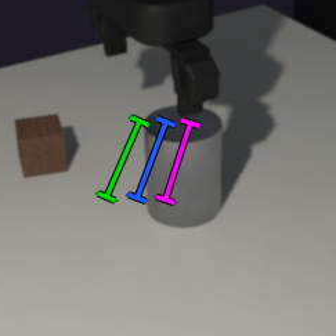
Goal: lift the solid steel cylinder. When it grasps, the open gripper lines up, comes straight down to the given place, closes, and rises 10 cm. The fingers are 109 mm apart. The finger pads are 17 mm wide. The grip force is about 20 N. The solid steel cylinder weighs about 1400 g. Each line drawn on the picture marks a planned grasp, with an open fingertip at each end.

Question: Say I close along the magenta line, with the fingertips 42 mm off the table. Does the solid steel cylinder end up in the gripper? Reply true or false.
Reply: true
